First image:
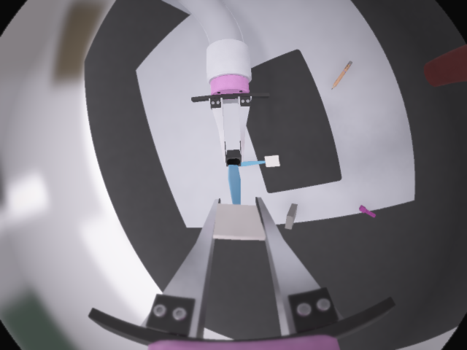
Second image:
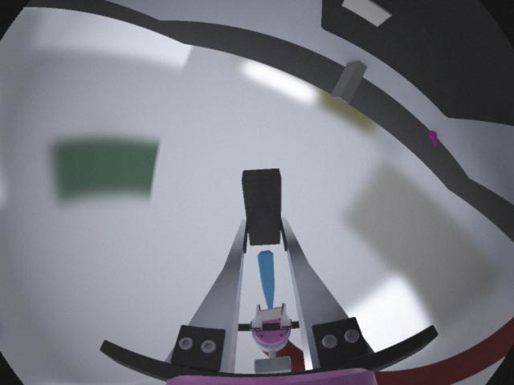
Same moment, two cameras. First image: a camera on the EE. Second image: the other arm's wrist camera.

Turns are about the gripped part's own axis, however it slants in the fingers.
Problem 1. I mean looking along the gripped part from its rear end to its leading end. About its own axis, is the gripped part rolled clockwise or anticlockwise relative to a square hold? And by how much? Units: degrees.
clockwise, 7°

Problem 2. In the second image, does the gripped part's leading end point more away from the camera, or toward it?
toward
